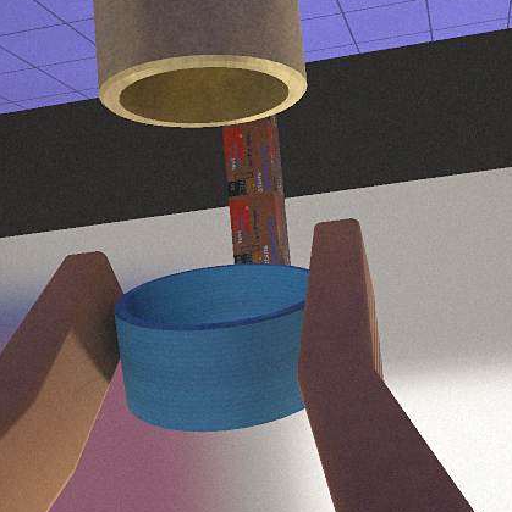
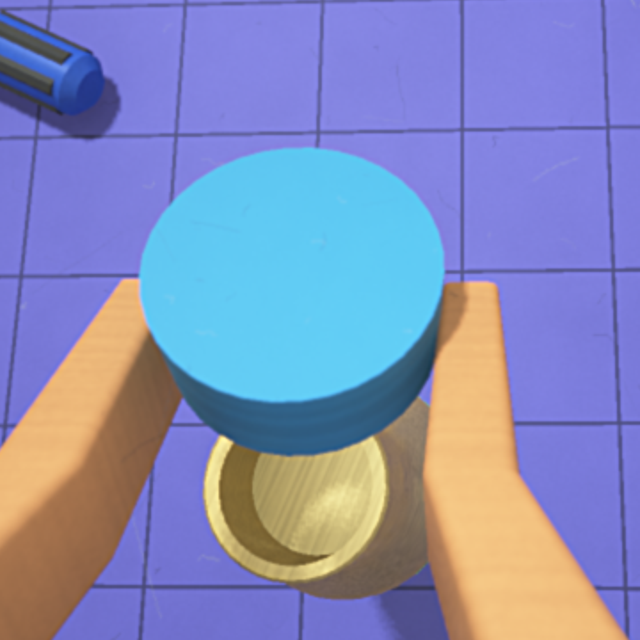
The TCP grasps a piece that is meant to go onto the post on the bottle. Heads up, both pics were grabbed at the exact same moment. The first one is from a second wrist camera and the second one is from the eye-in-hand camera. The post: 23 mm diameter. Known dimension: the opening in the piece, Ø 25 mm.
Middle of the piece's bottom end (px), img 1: [222, 291]
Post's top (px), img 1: [205, 98]
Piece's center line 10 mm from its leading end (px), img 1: [230, 362]
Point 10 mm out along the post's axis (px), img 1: [212, 184]
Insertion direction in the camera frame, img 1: [-0.11, -0.98, 0.15]
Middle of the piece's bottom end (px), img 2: [306, 330]
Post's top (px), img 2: [295, 485]
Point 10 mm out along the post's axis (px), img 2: [275, 485]
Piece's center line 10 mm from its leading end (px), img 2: [296, 279]
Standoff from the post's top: 20.6 mm
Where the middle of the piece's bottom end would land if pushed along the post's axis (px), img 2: [340, 356]
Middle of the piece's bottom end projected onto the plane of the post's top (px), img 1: [210, 138]
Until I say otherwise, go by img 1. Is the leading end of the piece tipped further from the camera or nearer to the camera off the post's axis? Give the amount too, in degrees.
Nearer, 21°
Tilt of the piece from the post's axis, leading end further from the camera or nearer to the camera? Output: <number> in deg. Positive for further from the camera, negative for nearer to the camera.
-21
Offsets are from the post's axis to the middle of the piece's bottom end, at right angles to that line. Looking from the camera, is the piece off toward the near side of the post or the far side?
Far side
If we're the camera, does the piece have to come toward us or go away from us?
toward us
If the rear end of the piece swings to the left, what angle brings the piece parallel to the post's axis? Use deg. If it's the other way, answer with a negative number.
+1
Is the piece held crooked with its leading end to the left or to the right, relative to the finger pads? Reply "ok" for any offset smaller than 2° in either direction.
Right
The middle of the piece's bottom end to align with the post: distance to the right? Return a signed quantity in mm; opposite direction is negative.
-0.1
